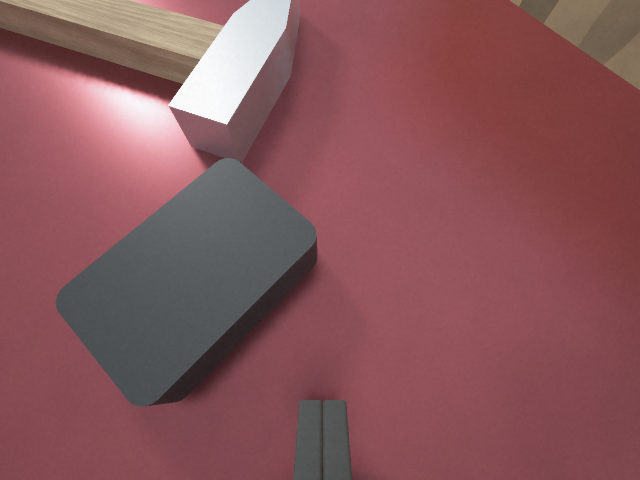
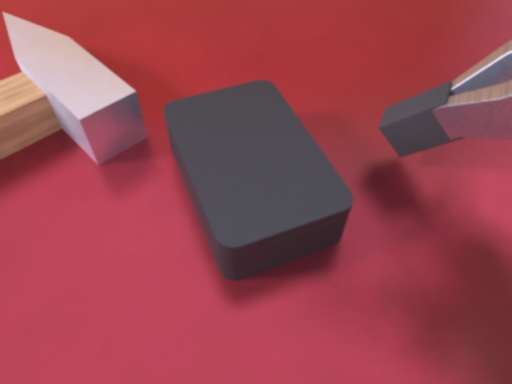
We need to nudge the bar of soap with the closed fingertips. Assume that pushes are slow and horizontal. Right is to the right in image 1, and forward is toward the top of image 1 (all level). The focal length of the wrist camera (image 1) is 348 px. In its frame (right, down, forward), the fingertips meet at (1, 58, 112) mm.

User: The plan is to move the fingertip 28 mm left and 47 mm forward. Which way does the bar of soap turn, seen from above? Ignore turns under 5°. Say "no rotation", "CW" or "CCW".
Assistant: CCW

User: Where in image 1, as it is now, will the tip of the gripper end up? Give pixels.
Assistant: (248, 279)

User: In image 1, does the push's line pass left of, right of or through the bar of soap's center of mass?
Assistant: Right of it
